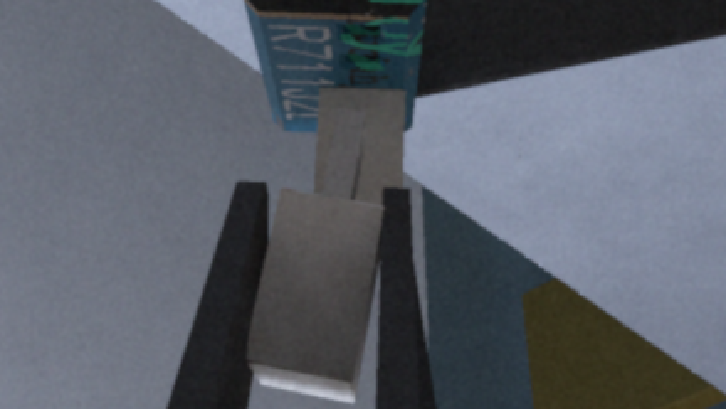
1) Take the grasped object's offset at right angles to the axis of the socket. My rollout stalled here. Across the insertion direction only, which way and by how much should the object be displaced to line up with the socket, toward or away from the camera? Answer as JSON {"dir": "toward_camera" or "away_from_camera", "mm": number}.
{"dir": "toward_camera", "mm": 1.6}
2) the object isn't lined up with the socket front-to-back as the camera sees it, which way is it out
back, away from the camera
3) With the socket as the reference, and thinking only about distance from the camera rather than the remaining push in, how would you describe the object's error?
Further from the camera than the target
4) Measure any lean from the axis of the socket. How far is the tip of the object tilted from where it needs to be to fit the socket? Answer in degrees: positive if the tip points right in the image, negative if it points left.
+8.4°
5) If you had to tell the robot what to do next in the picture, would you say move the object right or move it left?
I'd say move it right.
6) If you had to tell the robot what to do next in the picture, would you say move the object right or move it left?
I'd say move it right.
